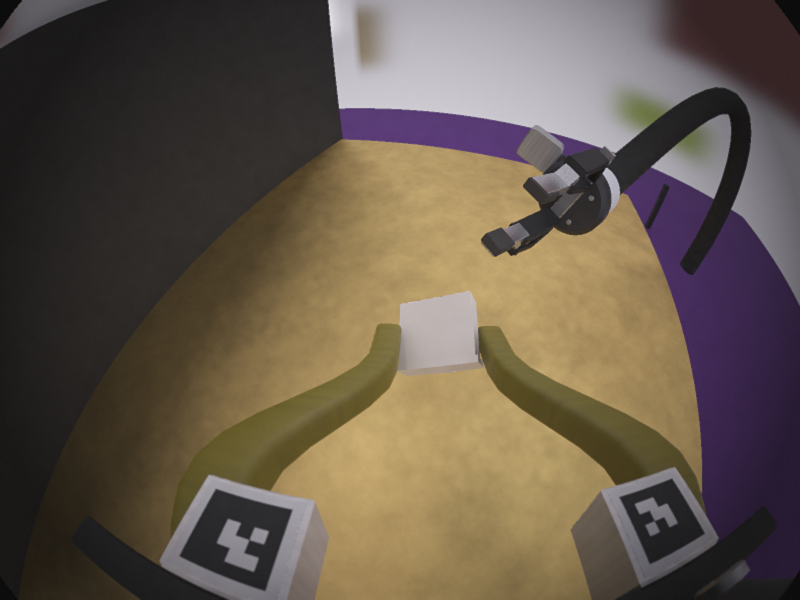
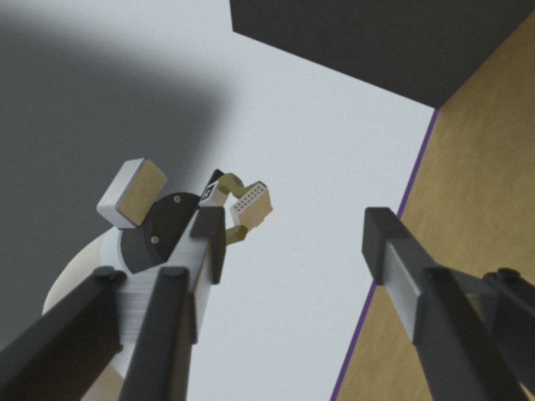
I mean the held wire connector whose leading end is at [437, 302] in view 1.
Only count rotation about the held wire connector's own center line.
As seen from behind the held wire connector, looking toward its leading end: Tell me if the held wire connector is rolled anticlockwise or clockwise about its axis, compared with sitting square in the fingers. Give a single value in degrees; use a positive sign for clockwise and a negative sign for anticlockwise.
-24
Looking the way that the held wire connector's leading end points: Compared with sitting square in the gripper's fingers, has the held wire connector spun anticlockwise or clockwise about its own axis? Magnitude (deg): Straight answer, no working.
Anticlockwise, 24°
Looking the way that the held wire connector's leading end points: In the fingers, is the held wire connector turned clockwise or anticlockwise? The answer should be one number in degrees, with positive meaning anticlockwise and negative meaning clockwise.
24
